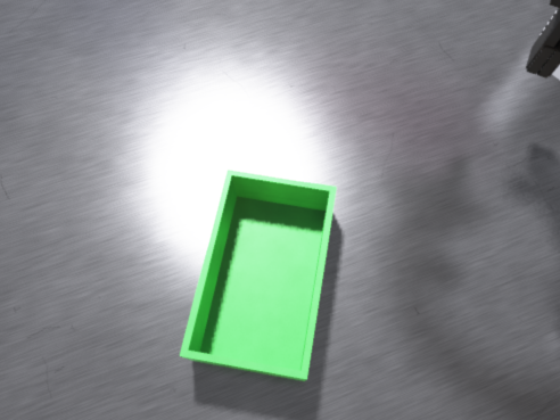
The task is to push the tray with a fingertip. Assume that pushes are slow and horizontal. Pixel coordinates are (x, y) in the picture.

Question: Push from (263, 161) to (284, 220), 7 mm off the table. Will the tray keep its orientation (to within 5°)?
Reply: No
